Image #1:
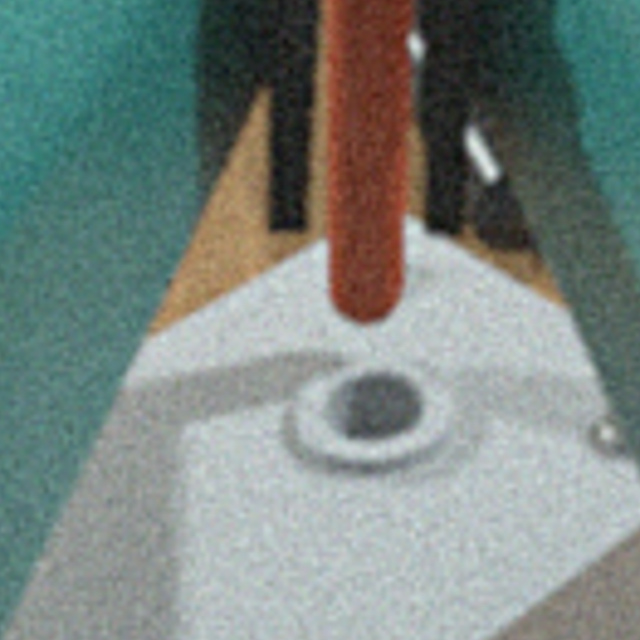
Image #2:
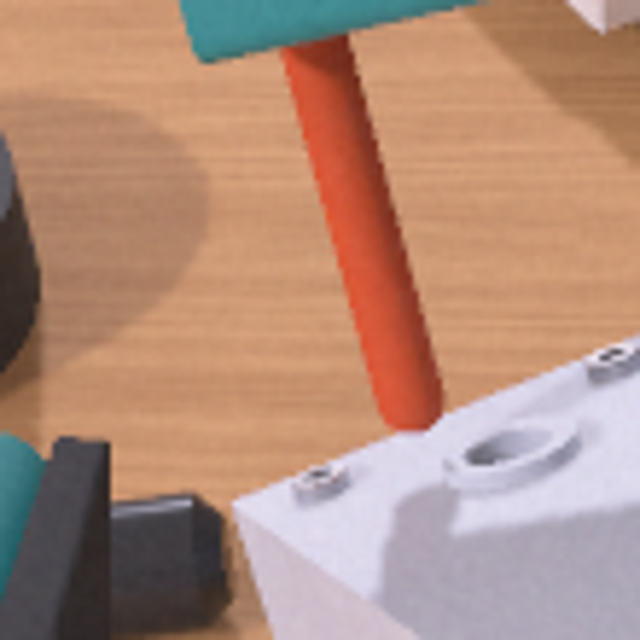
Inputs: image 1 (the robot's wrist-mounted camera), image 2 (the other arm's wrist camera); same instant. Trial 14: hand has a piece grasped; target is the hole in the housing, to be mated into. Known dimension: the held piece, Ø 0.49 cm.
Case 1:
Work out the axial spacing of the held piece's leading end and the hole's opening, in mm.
2.1 mm
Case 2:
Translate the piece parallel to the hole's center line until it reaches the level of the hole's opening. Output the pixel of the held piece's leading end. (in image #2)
(427, 459)
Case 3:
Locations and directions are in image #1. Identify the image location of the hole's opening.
(374, 405)
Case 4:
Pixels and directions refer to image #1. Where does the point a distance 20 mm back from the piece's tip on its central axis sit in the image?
(369, 51)
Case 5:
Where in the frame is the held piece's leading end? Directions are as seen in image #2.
(419, 432)
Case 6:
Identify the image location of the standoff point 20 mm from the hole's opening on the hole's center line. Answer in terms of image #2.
(429, 180)
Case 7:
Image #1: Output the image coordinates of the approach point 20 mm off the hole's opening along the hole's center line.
(335, 145)
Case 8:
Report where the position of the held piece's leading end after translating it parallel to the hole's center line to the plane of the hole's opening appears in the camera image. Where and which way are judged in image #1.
(368, 342)
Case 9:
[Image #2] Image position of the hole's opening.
(508, 444)
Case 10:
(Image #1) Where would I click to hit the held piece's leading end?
(364, 317)
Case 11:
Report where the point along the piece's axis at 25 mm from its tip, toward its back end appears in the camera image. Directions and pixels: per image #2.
(327, 91)
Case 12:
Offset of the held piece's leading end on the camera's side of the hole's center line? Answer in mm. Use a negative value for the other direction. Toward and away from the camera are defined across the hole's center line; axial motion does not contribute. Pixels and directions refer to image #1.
-6.1
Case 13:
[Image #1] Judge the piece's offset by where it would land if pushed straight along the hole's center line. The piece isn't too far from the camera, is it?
Yes, it is.
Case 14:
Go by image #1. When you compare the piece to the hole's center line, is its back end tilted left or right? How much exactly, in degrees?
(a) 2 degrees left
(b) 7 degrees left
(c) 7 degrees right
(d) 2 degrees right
c
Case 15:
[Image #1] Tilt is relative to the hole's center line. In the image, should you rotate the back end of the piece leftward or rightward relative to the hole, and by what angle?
Leftward, 7°
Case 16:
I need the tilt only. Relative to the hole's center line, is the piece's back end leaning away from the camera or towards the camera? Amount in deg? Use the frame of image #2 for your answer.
Away, 7 degrees
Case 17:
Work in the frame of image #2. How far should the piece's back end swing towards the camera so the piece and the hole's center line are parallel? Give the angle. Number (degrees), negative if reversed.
7
